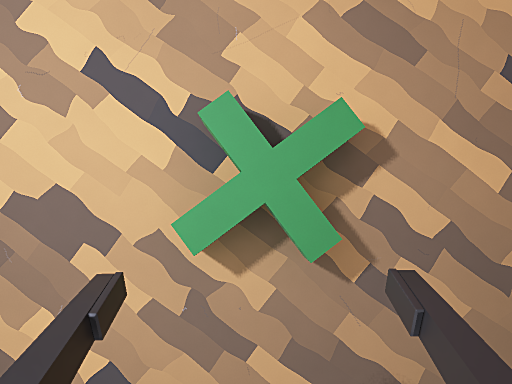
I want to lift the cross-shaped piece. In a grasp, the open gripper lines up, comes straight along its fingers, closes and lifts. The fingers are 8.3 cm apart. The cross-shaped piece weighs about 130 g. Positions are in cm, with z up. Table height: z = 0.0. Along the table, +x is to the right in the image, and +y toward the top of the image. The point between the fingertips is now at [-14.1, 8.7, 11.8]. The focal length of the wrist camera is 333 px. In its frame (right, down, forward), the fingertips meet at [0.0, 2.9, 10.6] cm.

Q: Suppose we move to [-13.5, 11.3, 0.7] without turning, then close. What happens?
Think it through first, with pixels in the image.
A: Open fingertips: [201, 208] and [327, 206]
Their height above the table: 0.7 cm
Way in: a finger hits the cross-shaped piece at [192, 231].
Answer: A finger hits the cross-shaped piece on the way in.
